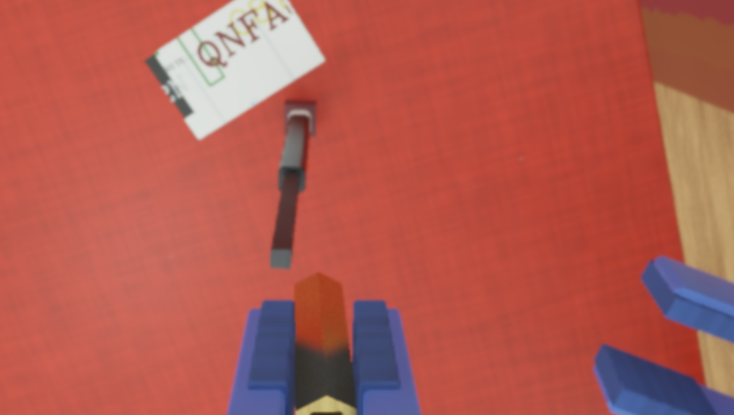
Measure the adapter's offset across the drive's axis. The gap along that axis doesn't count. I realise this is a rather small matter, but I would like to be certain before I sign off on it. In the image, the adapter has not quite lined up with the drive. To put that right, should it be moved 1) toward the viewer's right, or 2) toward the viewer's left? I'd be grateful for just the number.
2

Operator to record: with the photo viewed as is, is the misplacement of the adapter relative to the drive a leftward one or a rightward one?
Rightward

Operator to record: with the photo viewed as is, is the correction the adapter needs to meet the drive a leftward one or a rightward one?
Leftward

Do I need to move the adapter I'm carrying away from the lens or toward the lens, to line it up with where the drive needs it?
I need to move it away from the lens.

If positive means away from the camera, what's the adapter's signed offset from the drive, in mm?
-4 mm

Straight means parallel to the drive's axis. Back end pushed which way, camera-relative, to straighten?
Toward the camera.

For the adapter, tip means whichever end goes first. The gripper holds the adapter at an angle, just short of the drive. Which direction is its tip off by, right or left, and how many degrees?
Left, 3 degrees
